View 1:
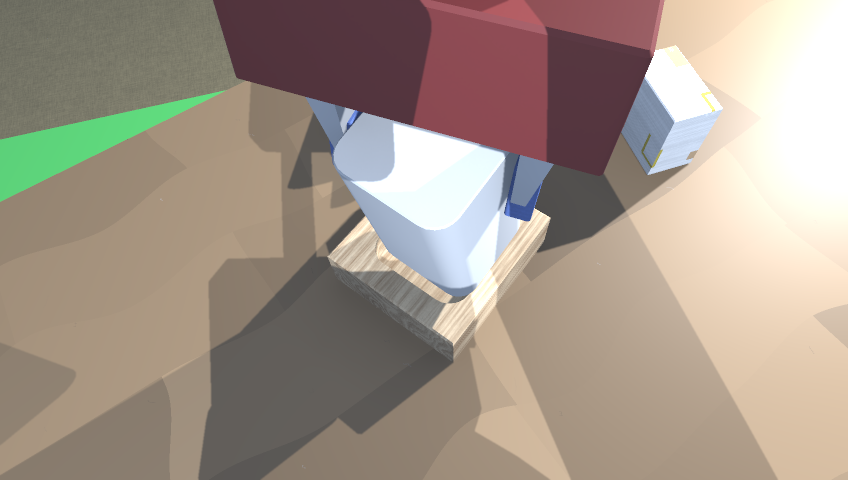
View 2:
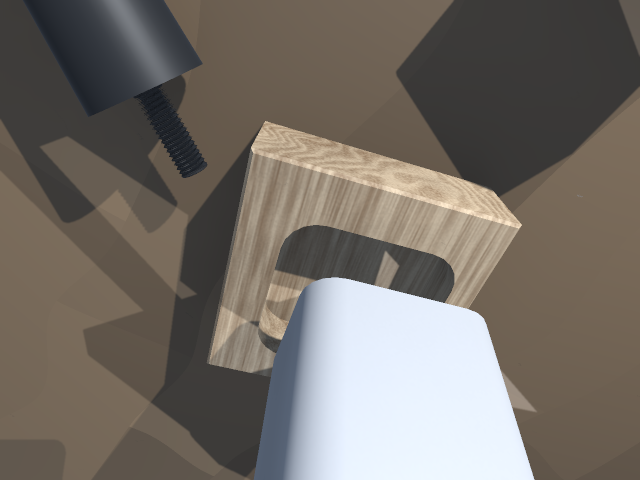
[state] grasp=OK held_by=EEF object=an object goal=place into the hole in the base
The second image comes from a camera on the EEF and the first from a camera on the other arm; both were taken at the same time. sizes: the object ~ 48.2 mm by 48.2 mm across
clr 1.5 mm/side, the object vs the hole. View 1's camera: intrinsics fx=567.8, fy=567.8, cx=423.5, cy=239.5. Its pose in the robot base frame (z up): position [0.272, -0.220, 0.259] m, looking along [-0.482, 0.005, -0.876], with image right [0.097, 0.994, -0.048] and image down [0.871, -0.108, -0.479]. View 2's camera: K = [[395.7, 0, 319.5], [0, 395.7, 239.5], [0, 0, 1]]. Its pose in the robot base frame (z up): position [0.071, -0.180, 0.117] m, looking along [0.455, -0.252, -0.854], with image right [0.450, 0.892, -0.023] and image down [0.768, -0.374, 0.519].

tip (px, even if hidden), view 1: [451, 231]
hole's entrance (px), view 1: [442, 240]
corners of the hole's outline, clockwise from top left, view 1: [432, 177], [519, 230], [454, 312], [365, 251]
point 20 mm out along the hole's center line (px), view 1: [441, 218]
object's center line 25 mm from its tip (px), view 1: [445, 209]
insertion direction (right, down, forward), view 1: [0.05, 0.48, 0.88]
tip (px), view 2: [371, 347]
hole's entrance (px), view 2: [351, 309]
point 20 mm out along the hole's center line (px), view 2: [354, 361]
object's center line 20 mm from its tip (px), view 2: [374, 420]
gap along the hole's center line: 13.9 mm
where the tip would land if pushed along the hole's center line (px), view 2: [367, 312]
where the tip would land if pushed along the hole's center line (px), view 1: [451, 245]
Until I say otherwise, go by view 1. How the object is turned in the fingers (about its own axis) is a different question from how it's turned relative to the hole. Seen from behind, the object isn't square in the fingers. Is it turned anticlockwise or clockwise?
clockwise
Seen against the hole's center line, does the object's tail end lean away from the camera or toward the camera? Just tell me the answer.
toward
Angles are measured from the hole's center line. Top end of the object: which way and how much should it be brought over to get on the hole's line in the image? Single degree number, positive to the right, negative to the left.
6°
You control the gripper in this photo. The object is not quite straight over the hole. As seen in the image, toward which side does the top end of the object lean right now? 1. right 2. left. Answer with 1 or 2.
2
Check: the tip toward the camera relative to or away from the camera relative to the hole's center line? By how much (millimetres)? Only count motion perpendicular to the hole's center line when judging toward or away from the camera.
2.9 mm toward
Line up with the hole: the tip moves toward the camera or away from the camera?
away
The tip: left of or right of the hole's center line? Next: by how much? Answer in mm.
4.1 mm right
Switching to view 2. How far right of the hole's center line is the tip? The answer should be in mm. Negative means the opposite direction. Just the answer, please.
4.7
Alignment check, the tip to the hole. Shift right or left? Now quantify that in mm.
4.7 mm left
